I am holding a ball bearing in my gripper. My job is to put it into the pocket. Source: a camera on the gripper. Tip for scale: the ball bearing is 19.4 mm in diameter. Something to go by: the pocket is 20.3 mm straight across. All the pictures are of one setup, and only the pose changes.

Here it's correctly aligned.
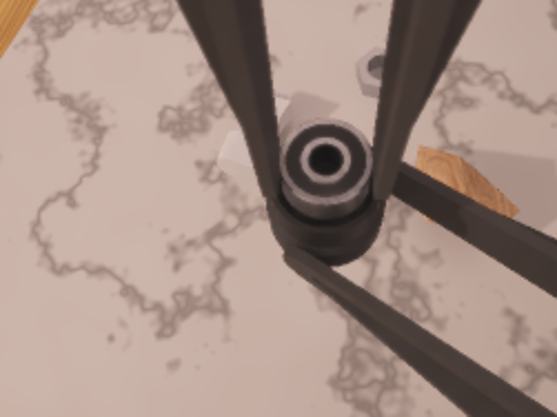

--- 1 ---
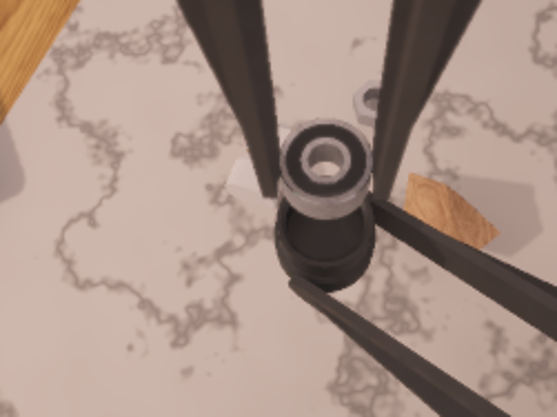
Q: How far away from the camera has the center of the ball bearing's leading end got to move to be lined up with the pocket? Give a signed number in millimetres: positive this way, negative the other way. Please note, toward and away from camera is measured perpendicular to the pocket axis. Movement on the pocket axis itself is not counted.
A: 0.3
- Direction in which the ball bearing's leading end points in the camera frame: [0.07, 0.37, 0.92]

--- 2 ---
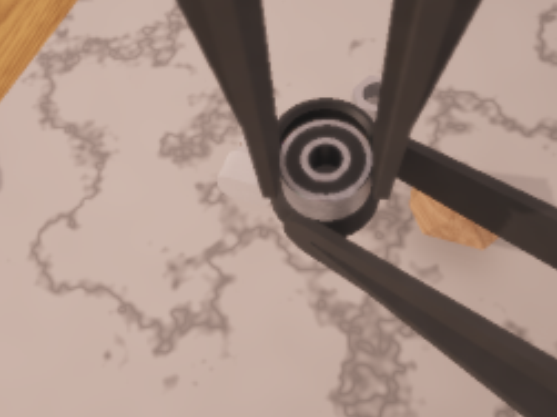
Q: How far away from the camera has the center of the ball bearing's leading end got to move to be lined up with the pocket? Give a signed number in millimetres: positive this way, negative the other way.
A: 10.1
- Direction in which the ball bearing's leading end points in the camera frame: [0.10, 0.46, 0.88]

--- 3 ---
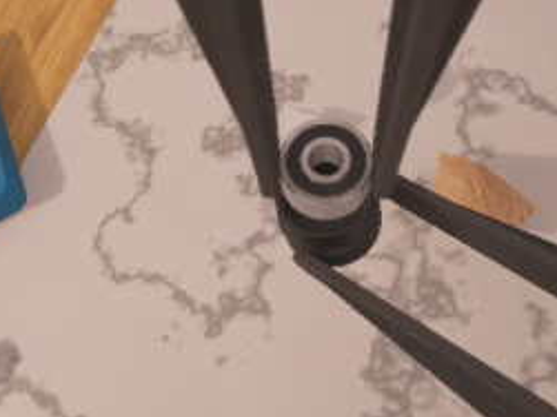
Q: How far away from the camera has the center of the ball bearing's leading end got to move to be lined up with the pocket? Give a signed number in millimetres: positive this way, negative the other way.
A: 7.2
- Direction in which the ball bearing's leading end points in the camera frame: [0.08, 0.38, 0.92]

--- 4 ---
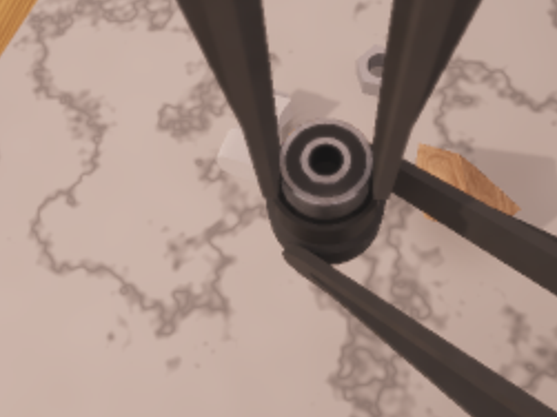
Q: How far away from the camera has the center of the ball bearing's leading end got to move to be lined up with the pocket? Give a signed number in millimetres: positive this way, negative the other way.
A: 0.4
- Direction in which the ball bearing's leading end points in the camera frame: [0.08, 0.37, 0.93]

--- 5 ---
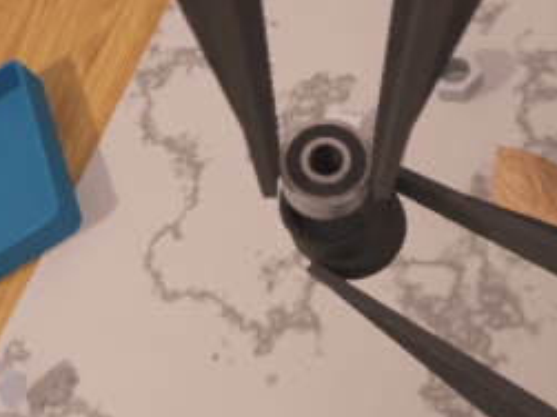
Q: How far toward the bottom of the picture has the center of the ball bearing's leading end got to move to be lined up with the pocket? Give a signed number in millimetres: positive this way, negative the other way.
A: 0.2
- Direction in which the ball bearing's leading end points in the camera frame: [0.08, 0.38, 0.92]

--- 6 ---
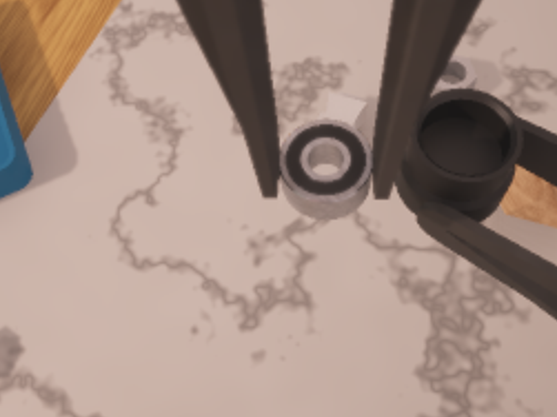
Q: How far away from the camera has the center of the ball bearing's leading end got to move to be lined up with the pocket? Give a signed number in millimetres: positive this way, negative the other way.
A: 21.0
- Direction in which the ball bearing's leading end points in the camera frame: [0.08, 0.43, 0.90]

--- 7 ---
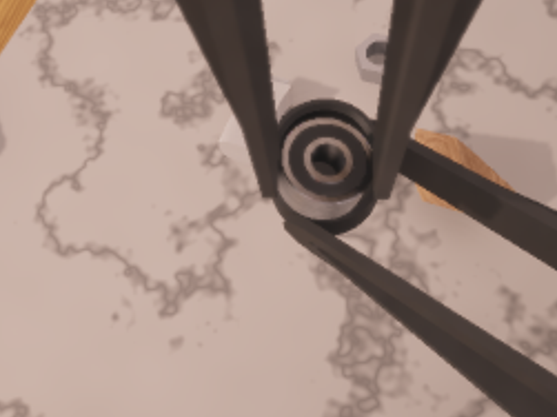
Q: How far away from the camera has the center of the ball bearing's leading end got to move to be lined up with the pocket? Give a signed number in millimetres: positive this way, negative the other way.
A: 8.8
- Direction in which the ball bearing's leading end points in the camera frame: [-0.11, 0.38, 0.92]
